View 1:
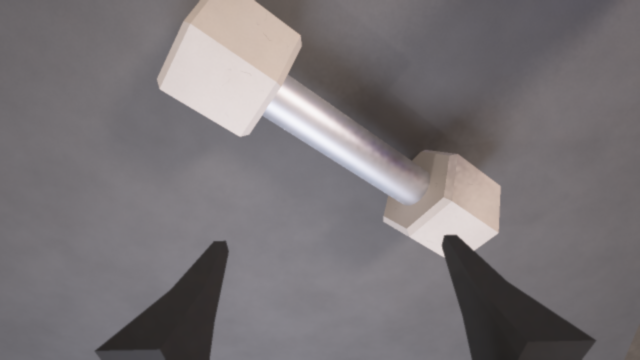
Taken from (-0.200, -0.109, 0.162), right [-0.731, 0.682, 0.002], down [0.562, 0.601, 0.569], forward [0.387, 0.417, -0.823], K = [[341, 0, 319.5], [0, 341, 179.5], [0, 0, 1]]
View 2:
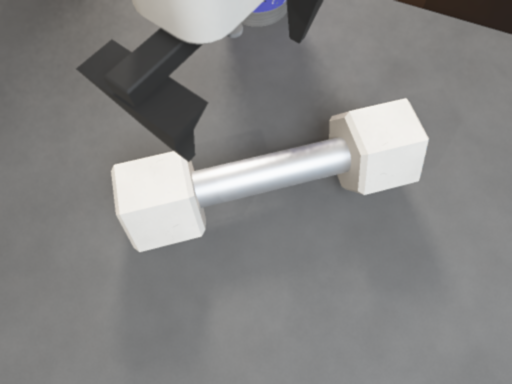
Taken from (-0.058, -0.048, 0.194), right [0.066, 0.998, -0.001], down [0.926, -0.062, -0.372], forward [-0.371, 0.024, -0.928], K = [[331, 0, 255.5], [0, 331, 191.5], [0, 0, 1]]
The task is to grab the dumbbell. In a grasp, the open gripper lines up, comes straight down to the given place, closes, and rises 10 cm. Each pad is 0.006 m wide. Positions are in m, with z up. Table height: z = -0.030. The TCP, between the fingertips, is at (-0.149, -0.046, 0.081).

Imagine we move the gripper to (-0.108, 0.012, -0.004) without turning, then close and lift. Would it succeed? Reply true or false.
false
